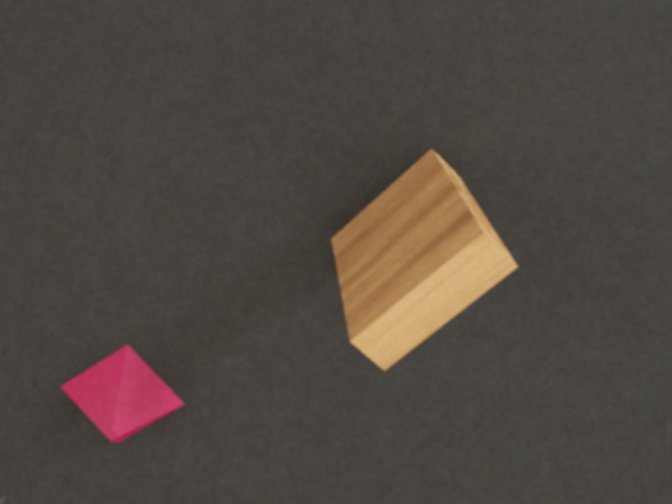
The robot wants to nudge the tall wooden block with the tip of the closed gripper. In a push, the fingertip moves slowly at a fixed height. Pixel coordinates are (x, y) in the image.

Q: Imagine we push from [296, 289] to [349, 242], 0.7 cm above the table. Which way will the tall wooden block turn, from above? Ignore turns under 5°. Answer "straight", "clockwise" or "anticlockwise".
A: straight
